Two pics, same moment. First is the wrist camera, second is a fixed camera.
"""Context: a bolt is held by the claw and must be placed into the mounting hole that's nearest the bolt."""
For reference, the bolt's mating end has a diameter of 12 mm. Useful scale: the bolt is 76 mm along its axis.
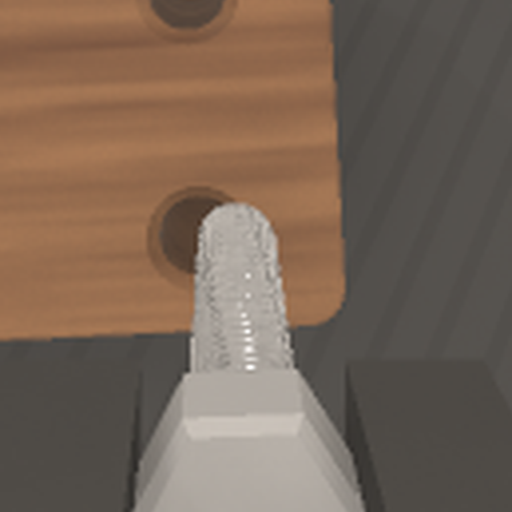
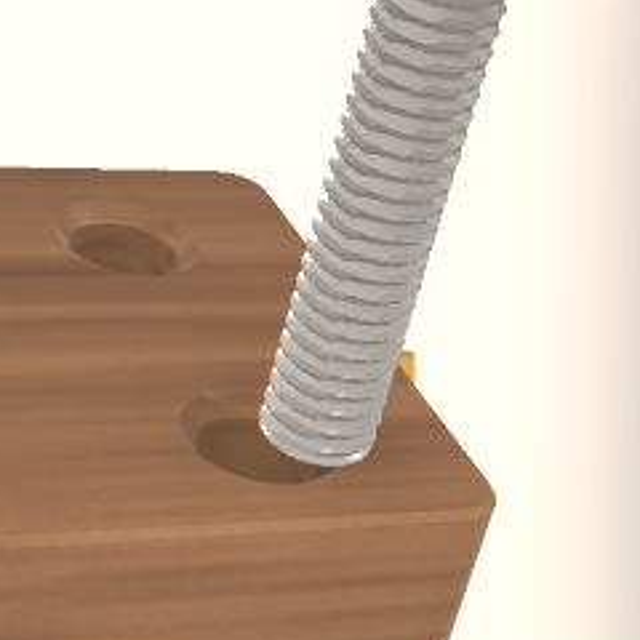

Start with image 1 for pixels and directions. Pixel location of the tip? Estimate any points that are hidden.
(236, 240)
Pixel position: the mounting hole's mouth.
(198, 239)
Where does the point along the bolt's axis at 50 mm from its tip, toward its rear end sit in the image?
(242, 391)
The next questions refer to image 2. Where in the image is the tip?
(314, 433)
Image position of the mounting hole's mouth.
(260, 435)
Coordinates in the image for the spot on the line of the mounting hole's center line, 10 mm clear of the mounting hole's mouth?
(284, 350)
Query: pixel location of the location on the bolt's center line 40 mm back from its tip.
(418, 76)
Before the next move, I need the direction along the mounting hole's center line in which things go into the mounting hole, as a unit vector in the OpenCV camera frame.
[-0.26, 0.85, 0.47]
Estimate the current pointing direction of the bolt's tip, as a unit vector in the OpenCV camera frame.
[-0.25, 0.84, 0.49]
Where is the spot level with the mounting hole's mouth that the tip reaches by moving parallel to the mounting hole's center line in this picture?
(314, 436)
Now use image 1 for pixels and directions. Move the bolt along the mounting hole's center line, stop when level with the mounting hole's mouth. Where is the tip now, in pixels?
(236, 239)
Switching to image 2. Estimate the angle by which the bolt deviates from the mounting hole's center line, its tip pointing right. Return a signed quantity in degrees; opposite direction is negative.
0
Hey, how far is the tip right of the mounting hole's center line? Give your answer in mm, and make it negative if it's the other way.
5.1
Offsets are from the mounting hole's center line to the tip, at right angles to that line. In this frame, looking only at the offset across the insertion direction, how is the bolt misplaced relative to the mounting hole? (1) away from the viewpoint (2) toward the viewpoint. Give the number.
1
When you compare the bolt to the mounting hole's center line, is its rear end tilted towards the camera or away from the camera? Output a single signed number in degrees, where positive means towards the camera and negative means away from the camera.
1
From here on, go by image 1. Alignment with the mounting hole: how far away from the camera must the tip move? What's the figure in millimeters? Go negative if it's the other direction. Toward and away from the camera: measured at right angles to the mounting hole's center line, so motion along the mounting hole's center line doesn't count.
-0.4
